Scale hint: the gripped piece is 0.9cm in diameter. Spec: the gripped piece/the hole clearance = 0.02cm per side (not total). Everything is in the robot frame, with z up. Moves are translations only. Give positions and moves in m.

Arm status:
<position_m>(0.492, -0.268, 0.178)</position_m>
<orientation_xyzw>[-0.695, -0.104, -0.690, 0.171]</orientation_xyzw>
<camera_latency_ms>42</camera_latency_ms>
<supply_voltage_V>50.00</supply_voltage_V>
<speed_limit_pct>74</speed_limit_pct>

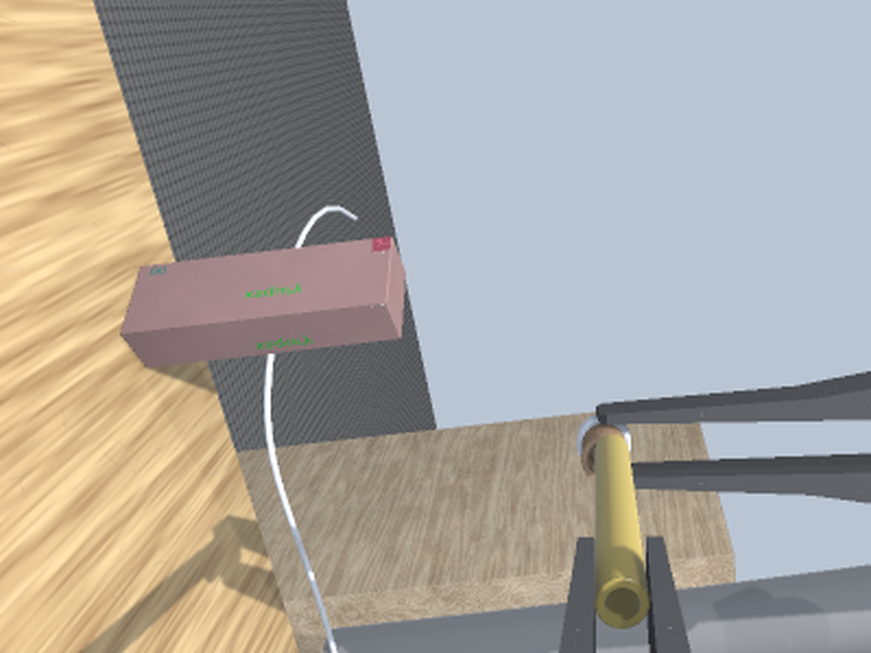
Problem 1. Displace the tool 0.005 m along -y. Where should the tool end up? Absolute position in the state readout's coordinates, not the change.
(0.492, -0.273, 0.178)
